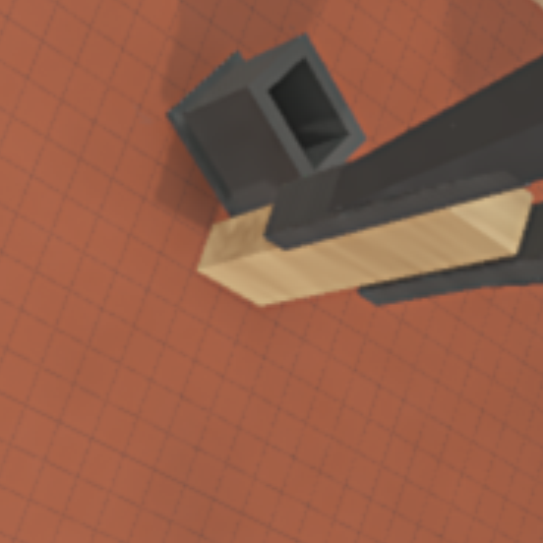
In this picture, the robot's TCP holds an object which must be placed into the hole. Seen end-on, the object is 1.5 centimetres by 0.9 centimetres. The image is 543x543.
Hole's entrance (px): (309, 113)
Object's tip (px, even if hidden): (233, 266)
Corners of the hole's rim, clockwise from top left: (266, 90), (304, 55), (350, 134), (314, 170)
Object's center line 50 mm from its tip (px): (469, 204)

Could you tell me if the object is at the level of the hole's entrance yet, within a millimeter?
Yes
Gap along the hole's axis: 0 mm
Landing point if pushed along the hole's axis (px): (232, 266)
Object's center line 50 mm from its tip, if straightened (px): (476, 216)

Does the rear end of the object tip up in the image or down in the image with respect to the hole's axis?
Up

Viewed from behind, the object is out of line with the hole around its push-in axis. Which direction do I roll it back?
Clockwise

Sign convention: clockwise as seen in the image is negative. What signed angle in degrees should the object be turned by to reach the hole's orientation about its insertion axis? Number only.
-27

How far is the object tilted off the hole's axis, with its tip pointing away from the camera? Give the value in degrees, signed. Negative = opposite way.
+1

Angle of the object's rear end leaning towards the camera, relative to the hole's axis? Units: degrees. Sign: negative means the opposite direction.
+1

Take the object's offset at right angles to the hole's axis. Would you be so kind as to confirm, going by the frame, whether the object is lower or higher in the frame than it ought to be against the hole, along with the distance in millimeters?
Lower, 23 mm

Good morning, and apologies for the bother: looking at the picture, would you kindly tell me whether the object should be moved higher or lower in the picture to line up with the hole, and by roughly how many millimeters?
Higher, by 23 mm

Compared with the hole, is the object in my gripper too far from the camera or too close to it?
It's too close to the camera.

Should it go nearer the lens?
No
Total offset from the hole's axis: 35 mm
